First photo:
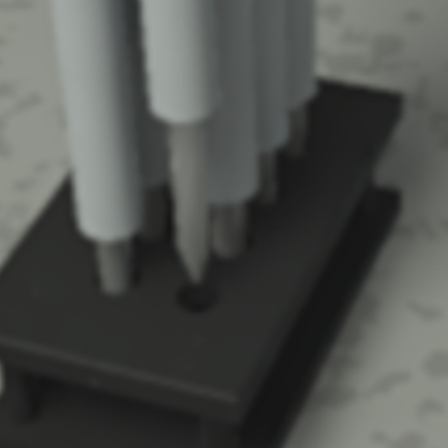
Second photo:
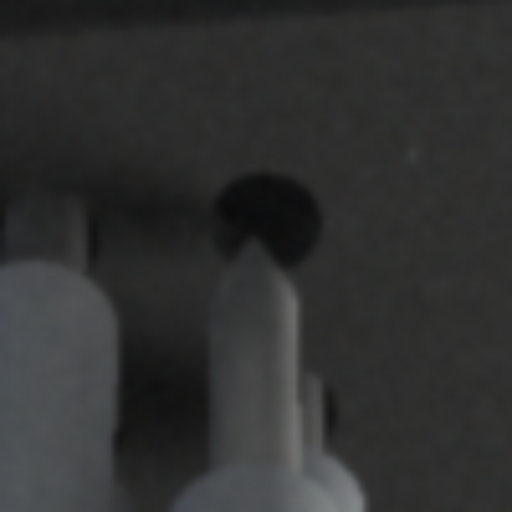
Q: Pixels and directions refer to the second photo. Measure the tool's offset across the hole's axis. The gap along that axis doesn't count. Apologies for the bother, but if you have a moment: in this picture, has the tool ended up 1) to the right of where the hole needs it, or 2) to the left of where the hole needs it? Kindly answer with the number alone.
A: 2
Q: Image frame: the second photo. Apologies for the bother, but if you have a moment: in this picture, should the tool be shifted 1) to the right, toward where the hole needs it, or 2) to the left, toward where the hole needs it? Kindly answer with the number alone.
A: 1
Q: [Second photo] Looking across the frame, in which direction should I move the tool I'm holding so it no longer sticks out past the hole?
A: To the right.
